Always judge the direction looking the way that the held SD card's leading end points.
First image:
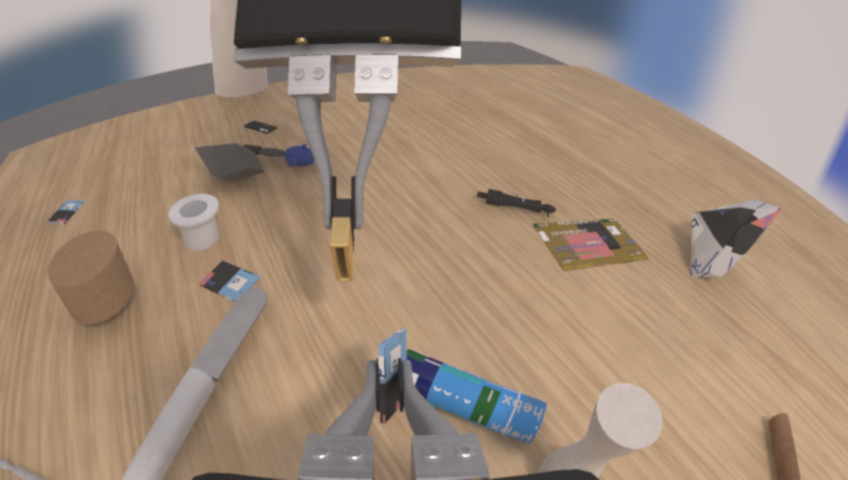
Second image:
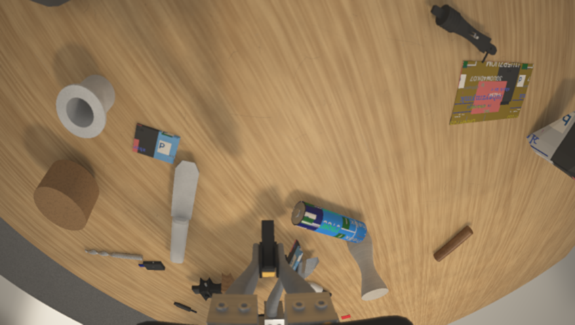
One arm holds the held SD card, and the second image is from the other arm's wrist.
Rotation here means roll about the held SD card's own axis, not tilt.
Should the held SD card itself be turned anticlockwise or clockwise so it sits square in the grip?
Clockwise

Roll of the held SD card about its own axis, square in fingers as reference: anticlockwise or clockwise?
Anticlockwise
